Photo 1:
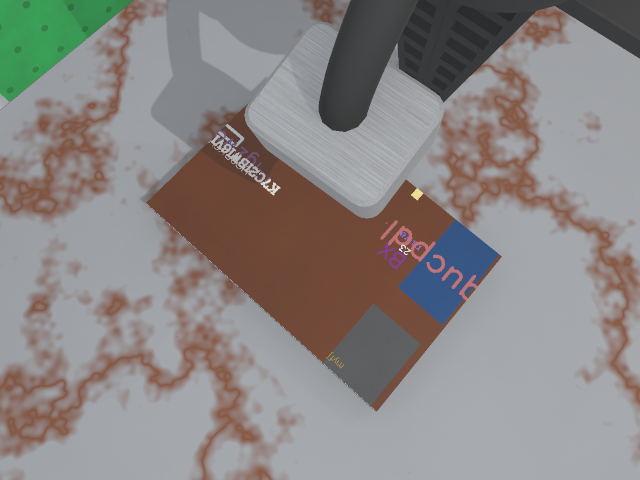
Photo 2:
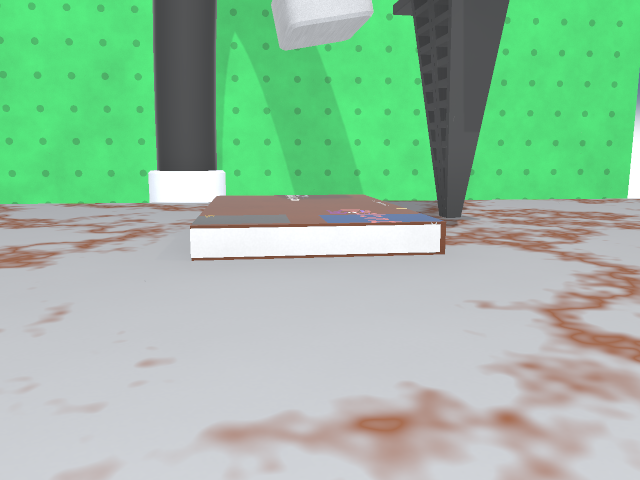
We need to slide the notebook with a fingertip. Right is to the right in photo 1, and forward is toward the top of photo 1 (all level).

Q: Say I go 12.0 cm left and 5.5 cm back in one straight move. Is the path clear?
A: No
